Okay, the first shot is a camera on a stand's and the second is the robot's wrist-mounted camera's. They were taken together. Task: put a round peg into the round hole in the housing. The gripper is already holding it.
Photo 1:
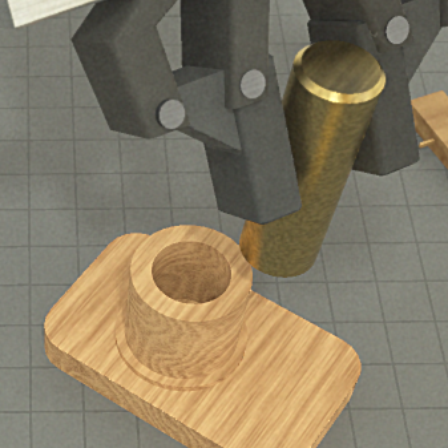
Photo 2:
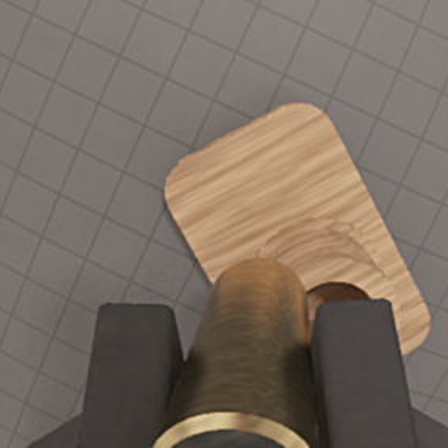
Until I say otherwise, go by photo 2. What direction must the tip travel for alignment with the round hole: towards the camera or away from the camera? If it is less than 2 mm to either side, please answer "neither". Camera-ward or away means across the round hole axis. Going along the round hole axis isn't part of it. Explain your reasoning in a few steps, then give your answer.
Photo 2: tip at [258, 300], round hole at [332, 322]
Photo 1: tip at [276, 250], round hole at [191, 272]
Let g be the gap along the axis, d the offset away from photo 2's camera, and s the offset to the right in photo 2
s ≈ -11.1 mm
In photo 2 it looks -7.4 mm out along the axis: 0.43 g + 0.9 d + 0.11 s = -7.4
In photo 1 it looks 6.6 mm out along the axis: 0.62 g + 0.5 d - 0.61 s = 6.6
Solving: g = 8.6 mm, d = -11.0 mm
Answer: away
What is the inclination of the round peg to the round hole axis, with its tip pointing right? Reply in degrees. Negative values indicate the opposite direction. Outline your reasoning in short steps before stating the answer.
Tip at [258, 300]
30 mm back along its center line: [245, 398]
If it were straight, that would be at [266, 397]
The difference has a component of 21.0 px left
At about 9.11 px/mm, that's 21.0 / 9.11 = 2.3 mm
Its tail end leans asin(2.3 / 30) = 4° that way, so its tip points right
Answer: 4
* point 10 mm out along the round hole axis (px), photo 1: [196, 240]
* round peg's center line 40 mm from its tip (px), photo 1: [331, 94]
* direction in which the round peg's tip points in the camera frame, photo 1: [-0.06, 0.58, 0.81]
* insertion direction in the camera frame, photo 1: [0.01, 0.55, 0.84]
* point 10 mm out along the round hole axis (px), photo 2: [342, 347]
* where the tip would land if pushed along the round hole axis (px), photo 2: [257, 282]
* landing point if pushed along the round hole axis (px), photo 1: [269, 278]
